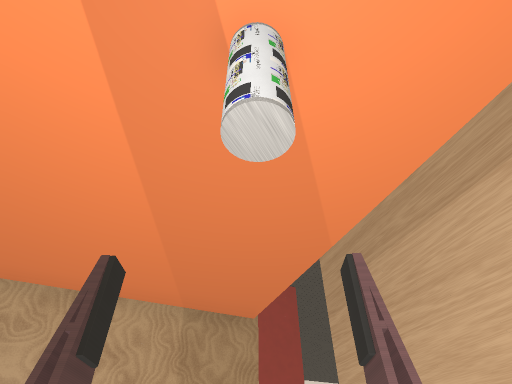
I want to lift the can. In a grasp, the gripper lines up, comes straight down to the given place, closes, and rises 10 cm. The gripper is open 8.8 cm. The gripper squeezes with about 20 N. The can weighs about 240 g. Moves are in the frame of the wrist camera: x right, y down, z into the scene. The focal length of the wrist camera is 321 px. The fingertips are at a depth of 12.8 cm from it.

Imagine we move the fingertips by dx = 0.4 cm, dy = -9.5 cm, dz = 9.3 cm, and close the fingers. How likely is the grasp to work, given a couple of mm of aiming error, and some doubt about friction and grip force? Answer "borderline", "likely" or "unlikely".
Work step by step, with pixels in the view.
Open fingertips: [183, 94] and [312, 93]
Their height above the table: 11.9 cm
Way in: clear.
The fingers overlap it by 1.5 cm from their tips.
They only catch its edge, so the first finger pushes it aside.
Answer: unlikely

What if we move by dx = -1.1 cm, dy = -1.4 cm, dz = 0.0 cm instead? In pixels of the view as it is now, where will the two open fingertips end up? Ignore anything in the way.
[93, 229] and [314, 227]

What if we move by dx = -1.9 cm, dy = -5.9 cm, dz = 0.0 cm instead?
[74, 115] and [295, 113]

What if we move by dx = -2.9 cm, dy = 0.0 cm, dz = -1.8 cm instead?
[14, 275] and [272, 273]
